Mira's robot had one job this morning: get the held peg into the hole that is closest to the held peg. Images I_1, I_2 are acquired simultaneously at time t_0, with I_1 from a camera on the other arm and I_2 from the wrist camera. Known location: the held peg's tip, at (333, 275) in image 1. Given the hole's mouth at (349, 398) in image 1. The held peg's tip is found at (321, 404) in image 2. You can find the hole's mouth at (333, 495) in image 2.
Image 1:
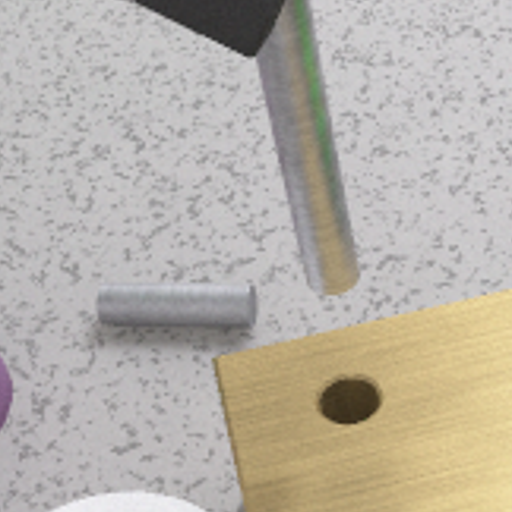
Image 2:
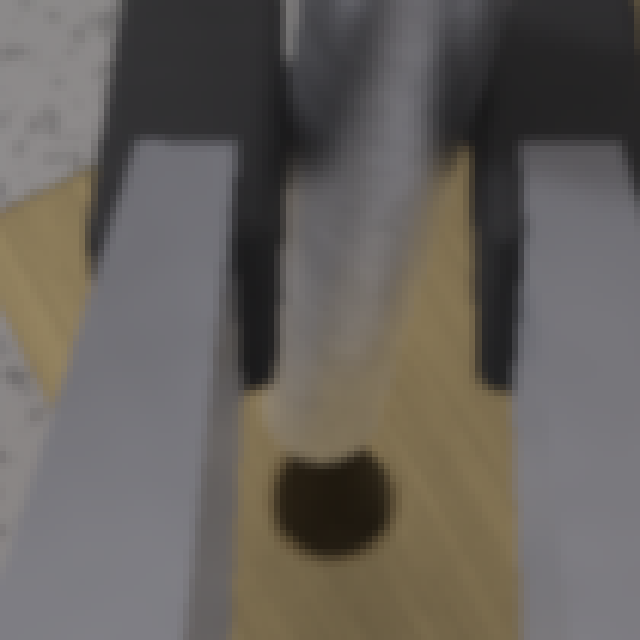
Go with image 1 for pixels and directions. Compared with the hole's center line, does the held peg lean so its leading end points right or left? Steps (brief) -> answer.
Leading end at (333, 275)
30 mm back along its center line: (300, 121)
If it were straight, that would be at (311, 112)
The difference has a component of 11.5 px left
At about 7.58 px/mm, that's 11.5 / 7.58 = 1.5 mm
Its top leans asin(1.5 / 30) = 3° that way, so its leading end points right
Answer: Right
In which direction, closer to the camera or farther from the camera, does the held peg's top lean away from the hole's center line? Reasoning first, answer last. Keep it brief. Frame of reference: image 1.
If it were straight, the held peg would be seen about 47° from end-on
It's seen about 44° from end-on
Its top leans 47 - 44 = 3° closer to the camera, so its leading end points farther from the camera
Answer: Closer
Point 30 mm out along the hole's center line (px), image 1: (329, 265)
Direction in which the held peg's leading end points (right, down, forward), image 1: [0.02, 0.66, 0.75]
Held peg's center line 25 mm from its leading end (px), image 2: (342, 301)
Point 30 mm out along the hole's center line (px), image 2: (328, 397)
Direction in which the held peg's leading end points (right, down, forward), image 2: [-0.08, 0.32, 0.94]
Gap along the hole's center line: 27.5 mm
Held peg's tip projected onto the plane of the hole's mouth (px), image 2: (327, 493)
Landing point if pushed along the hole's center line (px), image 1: (350, 396)
